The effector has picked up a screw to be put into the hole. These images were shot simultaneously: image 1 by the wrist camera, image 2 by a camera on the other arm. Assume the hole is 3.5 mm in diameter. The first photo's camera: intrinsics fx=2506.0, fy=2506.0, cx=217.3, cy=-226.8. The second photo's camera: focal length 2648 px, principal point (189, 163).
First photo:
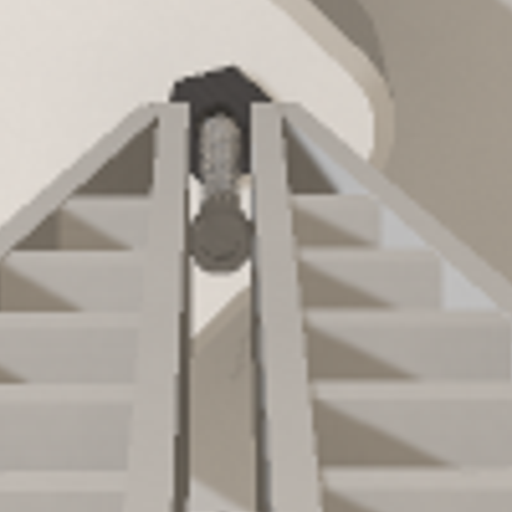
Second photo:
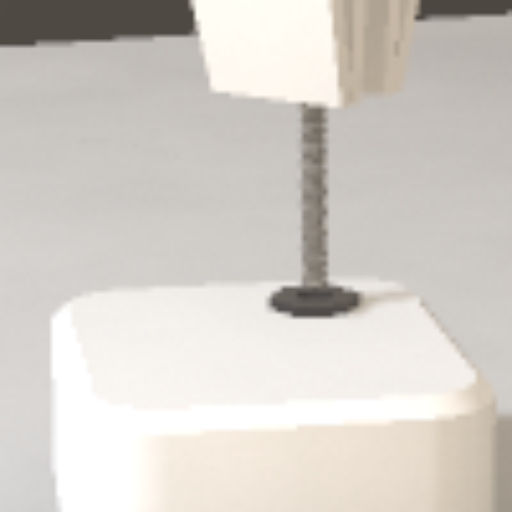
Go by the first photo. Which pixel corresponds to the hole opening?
(219, 128)
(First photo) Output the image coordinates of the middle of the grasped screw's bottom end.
(219, 132)
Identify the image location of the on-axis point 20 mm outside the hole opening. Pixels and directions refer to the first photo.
(219, 213)
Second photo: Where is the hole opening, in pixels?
(314, 295)
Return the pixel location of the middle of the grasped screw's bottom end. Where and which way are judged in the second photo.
(314, 283)
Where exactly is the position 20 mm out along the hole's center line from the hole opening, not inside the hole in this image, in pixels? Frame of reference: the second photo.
(313, 117)
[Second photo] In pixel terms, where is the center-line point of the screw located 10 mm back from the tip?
(313, 195)
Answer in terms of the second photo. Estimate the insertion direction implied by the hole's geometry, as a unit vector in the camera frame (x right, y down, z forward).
[0.01, 0.98, 0.22]
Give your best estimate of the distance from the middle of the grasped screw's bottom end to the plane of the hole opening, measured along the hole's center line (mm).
1 mm
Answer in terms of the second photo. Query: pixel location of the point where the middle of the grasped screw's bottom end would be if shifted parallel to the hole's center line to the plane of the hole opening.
(314, 295)
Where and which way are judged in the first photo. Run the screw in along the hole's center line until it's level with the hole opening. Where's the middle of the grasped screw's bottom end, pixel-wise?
(219, 127)
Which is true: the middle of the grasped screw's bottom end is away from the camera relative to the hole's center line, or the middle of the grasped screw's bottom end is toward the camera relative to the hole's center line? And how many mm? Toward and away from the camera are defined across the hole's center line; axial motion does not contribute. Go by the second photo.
0 mm
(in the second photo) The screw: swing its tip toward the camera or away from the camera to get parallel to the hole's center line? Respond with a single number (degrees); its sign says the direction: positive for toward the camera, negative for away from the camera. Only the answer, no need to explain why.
-0.1
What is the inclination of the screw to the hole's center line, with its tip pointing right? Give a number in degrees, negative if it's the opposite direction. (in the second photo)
0.0
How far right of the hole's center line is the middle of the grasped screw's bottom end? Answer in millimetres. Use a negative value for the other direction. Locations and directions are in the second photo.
0
